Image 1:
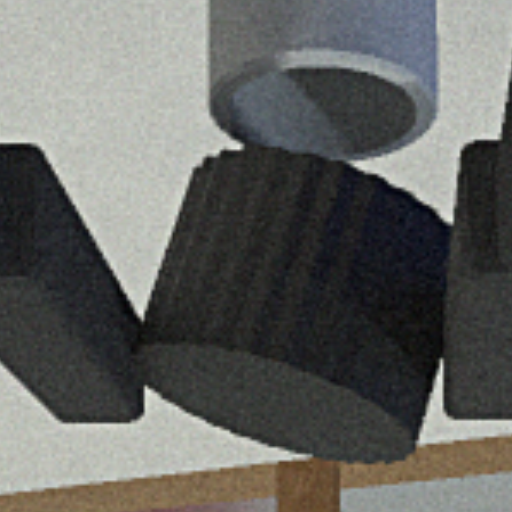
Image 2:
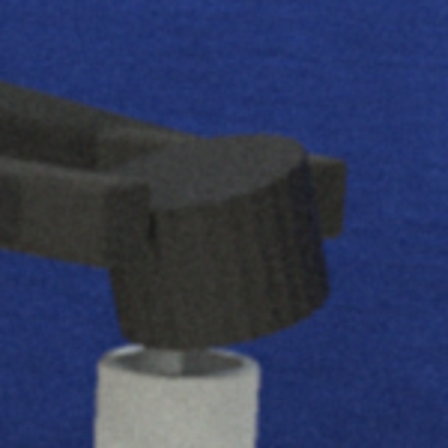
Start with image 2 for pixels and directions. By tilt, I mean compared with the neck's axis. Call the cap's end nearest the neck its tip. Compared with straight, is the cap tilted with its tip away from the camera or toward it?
It's tilted with its tip away from the camera.
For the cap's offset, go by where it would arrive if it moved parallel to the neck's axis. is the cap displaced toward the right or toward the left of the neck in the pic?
toward the right
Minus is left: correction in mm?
-5.5 mm
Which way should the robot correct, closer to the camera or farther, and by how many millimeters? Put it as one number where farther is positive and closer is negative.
+4.6 mm
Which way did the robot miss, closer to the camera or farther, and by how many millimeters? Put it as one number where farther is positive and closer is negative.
-4.6 mm
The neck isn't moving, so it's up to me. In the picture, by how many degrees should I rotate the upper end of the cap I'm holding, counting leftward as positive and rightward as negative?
-13°
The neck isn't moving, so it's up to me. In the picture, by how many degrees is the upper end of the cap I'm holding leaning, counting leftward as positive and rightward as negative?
13°
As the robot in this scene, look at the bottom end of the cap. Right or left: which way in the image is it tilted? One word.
right
